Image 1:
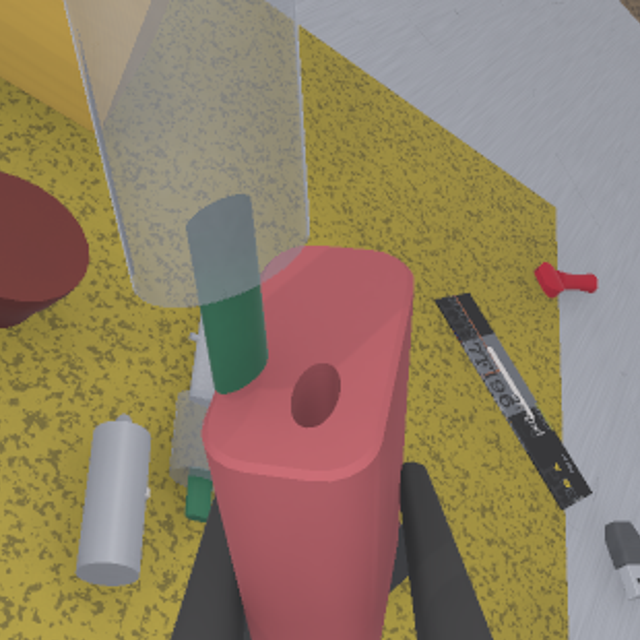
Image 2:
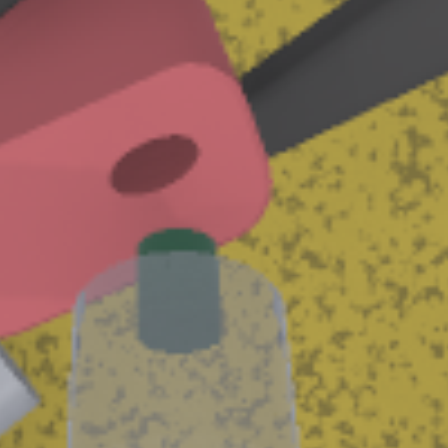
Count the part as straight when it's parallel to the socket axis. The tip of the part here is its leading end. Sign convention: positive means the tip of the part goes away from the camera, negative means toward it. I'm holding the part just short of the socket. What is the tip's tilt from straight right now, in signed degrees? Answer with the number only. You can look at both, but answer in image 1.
-7
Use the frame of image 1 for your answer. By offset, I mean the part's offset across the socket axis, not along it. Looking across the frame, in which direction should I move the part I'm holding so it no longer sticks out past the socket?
To the right.
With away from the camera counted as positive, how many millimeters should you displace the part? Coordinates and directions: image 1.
-3 mm
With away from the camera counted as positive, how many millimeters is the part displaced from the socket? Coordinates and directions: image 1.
3 mm
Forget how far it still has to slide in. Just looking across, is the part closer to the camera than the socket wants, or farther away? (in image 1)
farther away
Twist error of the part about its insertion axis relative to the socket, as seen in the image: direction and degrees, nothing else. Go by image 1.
clockwise 20°
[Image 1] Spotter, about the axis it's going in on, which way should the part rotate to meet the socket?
Counterclockwise
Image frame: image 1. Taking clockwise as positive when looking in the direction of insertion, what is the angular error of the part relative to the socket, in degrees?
20°
